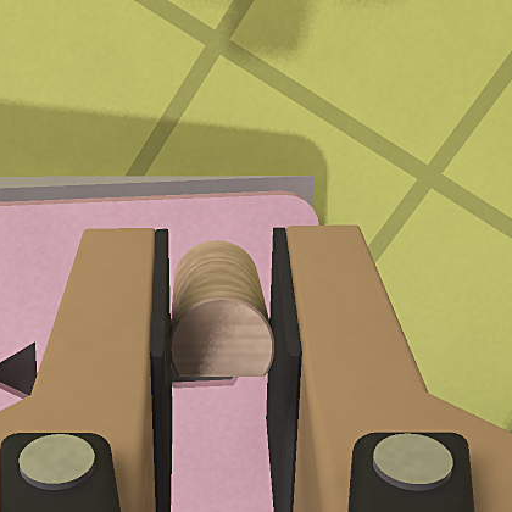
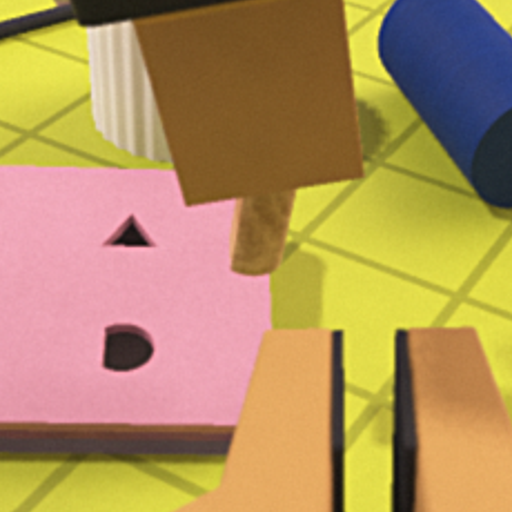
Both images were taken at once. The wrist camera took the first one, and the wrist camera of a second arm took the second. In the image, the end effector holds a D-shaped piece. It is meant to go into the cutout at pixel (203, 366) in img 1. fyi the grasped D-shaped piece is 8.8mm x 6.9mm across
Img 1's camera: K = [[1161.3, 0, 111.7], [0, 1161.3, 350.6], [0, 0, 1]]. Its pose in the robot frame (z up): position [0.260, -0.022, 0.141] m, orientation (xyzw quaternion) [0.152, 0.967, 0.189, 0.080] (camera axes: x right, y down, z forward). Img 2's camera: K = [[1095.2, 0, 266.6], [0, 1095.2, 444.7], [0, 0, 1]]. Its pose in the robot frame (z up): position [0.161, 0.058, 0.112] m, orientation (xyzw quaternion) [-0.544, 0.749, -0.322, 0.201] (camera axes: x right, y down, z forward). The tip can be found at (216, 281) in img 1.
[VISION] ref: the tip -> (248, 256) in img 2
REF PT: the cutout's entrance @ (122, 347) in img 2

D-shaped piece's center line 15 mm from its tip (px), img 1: (219, 318)
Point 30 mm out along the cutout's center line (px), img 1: (239, 486)
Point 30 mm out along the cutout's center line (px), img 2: (109, 184)
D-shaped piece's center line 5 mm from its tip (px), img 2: (254, 225)
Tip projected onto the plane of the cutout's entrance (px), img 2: (243, 344)
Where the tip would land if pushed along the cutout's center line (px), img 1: (196, 232)
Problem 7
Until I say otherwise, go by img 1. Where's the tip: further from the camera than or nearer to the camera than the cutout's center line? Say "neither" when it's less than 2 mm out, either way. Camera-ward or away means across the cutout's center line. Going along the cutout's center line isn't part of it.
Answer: Nearer
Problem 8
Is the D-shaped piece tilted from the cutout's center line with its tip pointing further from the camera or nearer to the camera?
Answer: Further
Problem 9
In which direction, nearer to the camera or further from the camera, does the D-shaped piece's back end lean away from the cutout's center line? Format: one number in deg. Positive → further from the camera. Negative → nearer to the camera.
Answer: -8
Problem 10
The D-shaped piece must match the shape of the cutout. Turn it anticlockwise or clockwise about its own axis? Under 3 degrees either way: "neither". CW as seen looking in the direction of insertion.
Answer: neither
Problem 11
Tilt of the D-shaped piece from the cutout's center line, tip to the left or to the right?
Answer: Right
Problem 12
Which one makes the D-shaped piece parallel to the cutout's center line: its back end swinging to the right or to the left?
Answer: Right
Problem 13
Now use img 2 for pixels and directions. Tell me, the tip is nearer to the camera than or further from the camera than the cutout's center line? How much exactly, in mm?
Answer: 0 mm
